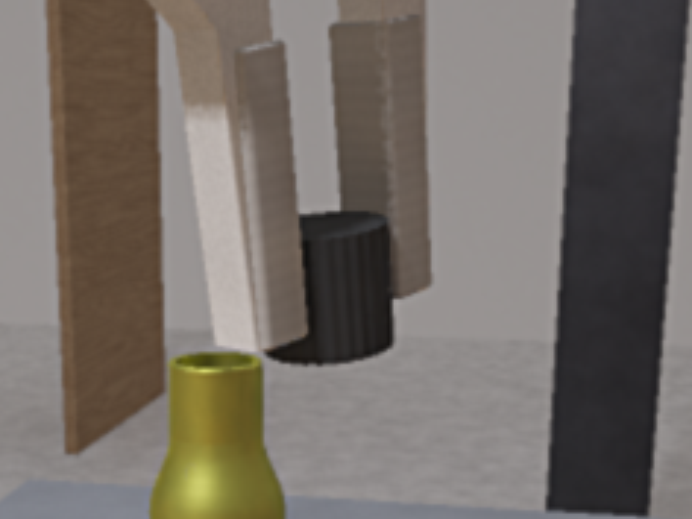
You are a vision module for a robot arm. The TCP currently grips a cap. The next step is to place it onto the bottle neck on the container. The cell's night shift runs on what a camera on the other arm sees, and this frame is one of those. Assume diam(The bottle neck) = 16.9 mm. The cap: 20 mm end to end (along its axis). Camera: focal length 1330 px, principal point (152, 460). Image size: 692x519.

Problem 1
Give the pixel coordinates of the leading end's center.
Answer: (328, 345)

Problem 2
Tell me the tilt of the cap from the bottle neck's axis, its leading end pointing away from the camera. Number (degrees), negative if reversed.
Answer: 6

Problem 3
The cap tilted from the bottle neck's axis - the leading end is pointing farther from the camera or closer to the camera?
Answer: Farther

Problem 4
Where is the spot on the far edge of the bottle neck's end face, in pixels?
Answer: (217, 351)

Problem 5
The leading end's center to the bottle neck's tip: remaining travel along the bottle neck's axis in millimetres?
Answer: 4.8 mm

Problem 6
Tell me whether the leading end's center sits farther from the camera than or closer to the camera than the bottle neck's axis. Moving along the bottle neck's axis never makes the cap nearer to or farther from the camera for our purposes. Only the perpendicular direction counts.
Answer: Closer

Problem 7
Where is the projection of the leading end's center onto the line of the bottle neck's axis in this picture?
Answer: (215, 333)

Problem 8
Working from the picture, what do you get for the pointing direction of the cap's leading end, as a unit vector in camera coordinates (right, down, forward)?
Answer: [0.12, 0.93, 0.35]

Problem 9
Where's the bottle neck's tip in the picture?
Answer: (215, 360)

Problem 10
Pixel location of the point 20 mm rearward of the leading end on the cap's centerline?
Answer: (320, 226)

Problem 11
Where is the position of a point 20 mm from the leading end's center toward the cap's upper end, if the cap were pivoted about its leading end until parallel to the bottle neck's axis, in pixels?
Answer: (330, 223)

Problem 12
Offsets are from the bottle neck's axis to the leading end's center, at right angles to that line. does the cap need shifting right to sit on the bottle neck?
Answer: no

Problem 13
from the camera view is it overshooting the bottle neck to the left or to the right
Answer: to the right

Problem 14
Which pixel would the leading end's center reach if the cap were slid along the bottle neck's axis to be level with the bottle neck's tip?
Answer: (328, 373)
